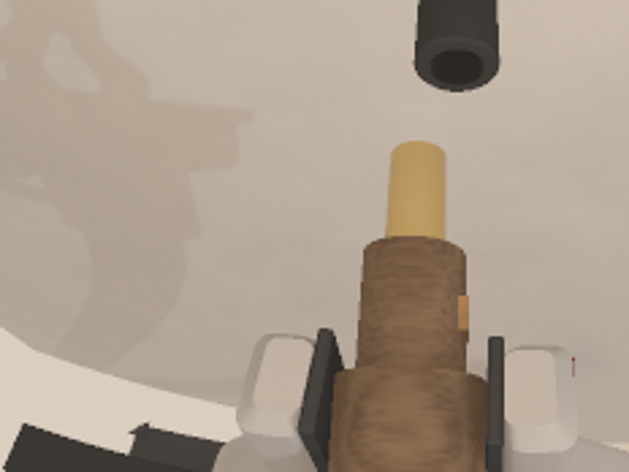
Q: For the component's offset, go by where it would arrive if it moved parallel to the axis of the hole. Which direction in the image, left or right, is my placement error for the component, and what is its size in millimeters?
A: Left, 4.0 mm

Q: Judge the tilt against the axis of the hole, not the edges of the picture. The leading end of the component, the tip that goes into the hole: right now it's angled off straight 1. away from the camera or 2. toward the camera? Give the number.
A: 2

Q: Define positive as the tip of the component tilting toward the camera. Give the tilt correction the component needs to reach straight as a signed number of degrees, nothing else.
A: -2

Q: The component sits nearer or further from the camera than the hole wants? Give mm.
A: Further, 1.8 mm.

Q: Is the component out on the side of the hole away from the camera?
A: Yes
